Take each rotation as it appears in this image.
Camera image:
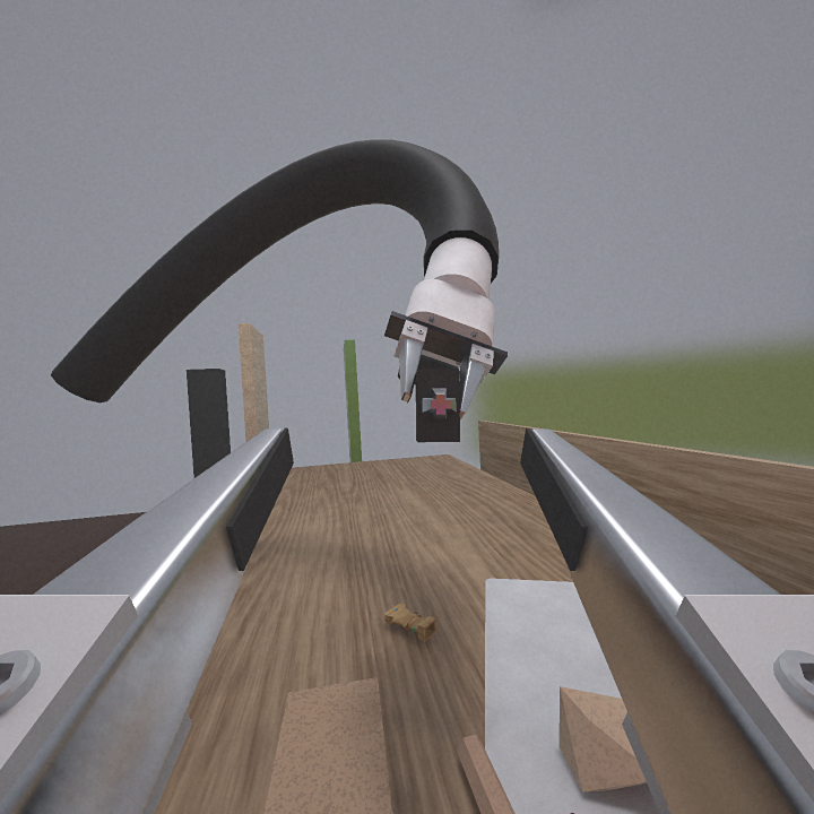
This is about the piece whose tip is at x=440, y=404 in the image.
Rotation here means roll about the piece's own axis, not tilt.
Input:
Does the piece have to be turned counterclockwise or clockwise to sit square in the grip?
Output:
Clockwise
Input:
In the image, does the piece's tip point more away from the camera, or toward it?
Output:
Toward
